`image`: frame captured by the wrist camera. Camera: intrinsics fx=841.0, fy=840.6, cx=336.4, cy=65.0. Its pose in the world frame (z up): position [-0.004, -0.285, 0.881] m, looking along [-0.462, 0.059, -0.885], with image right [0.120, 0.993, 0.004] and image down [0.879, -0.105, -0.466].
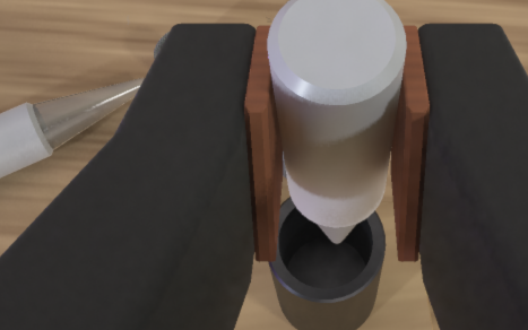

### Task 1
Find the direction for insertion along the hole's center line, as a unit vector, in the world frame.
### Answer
[0.00, 0.00, -1.00]
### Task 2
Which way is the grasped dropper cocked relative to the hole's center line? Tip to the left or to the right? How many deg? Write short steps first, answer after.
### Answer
Tip at [336, 236]
50 mm back along its center line: [336, 88]
If it were straight, that would be at [338, 88]
The difference has a component of 1.8 px to the left
At about 10.34 px/mm, that's 1.8 / 10.34 = 0.2 mm
Its top leans asin(0.2 / 50) = 0° that way
Answer: 0°
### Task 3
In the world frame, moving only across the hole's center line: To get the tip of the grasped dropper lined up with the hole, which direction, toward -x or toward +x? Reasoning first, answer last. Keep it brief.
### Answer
Move to the right ≈ -1.7 mm, along [0.11, 0.99, 0.00]
Move away from the viewer ≈ 0.9 mm, along [-0.99, 0.11, 0.00]
x: -1.7 × 0.11 + 0.9 × -0.99 = -1.1 mm
Answer: -x
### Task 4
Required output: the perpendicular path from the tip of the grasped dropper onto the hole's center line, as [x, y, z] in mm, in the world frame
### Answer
[-1.1, -1.6, 0.0]
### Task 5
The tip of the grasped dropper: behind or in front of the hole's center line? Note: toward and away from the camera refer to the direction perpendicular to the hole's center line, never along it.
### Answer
In front
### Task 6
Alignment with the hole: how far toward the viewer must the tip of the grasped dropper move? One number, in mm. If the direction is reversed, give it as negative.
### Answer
-0.9
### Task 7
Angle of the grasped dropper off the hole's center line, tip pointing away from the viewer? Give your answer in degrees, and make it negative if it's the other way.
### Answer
0
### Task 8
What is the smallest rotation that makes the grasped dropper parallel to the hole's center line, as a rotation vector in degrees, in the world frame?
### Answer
[0, 0, 0]
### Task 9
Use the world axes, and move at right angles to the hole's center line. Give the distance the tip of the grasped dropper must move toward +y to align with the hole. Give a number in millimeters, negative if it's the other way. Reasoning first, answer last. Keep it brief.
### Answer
Move to the right ≈ -1.7 mm, along [0.11, 0.99, 0.00]
Move away from the viewer ≈ 0.9 mm, along [-0.99, 0.11, 0.00]
y: -1.7 × 0.99 + 0.9 × 0.11 = -1.6 mm
Answer: -1.6
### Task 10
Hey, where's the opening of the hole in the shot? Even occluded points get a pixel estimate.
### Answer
[325, 241]
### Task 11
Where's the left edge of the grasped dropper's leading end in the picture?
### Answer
[329, 236]
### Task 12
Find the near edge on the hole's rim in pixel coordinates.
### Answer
[325, 288]
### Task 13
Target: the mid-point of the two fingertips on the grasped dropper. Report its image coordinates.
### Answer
[336, 100]
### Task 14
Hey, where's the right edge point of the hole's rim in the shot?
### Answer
[372, 240]
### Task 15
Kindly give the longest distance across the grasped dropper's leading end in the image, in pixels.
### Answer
14
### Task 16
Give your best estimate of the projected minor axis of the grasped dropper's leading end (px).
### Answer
14
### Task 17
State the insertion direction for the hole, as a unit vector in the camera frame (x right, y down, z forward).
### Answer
[0.00, 0.47, 0.88]
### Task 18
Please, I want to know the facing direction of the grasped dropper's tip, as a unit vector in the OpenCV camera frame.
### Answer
[0.00, 0.47, 0.88]
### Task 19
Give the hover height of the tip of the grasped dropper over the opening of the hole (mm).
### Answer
5.5
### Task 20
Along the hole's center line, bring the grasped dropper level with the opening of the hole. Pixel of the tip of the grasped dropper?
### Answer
[336, 246]
